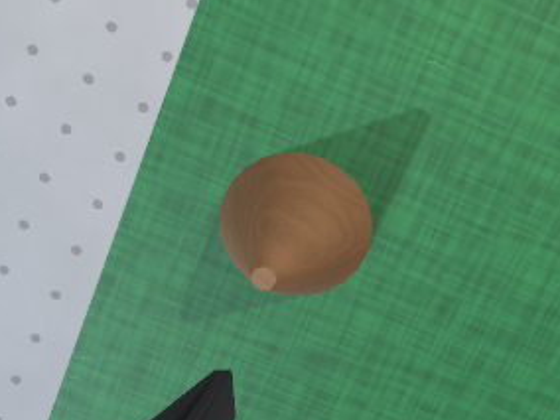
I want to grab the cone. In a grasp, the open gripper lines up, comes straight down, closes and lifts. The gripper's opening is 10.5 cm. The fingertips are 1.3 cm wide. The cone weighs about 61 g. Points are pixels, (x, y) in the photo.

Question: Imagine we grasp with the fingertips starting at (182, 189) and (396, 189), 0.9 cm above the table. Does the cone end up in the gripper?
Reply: No.
